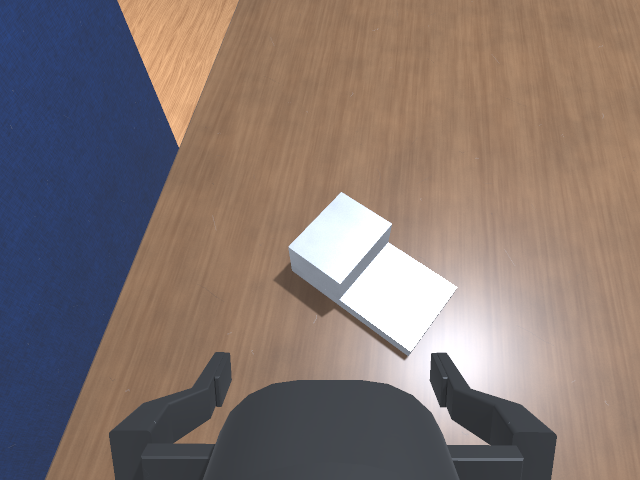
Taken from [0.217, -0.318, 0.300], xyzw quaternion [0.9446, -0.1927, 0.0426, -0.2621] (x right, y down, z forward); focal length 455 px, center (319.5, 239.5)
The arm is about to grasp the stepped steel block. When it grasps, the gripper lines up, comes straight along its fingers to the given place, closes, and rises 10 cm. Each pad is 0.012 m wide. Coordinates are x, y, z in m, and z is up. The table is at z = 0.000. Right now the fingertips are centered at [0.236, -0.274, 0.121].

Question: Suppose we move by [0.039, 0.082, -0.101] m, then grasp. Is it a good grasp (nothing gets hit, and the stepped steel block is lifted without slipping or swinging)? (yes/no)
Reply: no
